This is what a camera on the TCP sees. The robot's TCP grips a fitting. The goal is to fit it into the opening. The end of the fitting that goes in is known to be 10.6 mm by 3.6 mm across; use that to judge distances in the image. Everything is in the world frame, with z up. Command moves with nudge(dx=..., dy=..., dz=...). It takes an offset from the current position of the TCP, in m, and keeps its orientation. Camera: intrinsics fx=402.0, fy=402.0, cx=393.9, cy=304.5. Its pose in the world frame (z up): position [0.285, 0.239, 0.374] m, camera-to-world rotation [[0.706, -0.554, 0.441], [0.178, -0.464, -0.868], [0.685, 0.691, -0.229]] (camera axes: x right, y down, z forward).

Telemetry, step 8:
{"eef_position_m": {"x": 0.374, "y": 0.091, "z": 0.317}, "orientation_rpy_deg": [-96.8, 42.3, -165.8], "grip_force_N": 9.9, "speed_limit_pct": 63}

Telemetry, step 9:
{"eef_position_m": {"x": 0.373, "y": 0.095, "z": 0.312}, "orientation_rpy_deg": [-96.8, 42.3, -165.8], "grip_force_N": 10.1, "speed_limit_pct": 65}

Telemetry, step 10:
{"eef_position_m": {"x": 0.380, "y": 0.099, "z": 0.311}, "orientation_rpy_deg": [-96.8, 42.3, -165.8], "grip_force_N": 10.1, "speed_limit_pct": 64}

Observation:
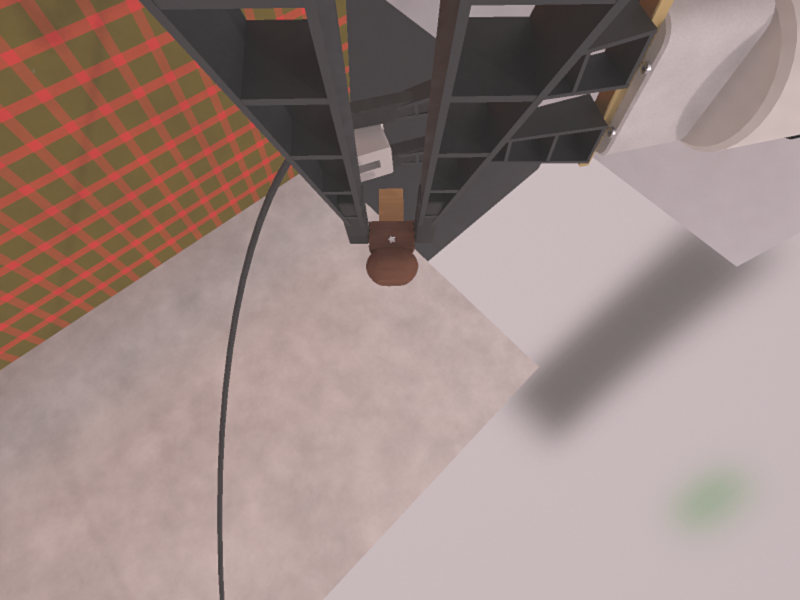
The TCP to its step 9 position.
nudge(dx=-0.007, dy=-0.004, dz=0.001)
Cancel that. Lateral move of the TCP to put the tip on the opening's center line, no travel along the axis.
nudge(dx=-0.006, dy=0.002, dz=-0.003)
